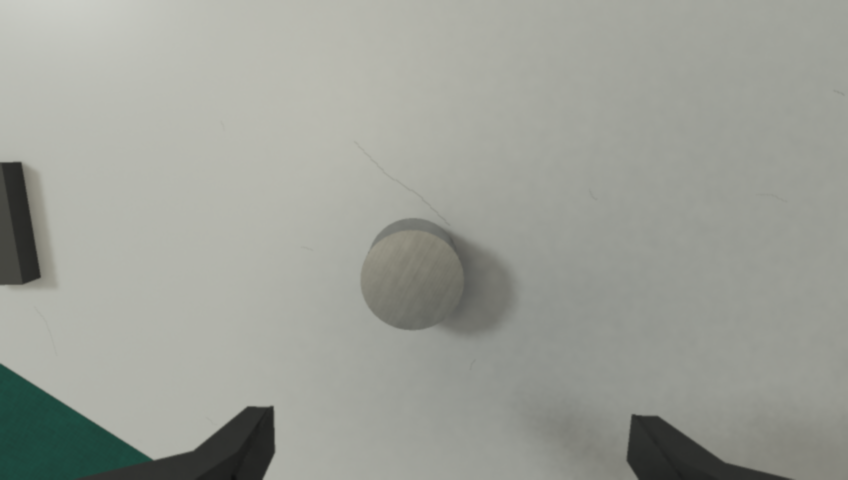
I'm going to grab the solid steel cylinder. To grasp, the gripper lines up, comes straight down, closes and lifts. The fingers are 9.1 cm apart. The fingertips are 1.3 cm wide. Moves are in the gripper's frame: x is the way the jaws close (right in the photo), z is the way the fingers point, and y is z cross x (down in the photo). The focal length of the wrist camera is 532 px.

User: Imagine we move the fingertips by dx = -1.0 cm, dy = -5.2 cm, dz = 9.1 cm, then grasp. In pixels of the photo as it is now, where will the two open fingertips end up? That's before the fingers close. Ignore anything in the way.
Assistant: (308, 188) and (532, 194)

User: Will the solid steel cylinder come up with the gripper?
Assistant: No
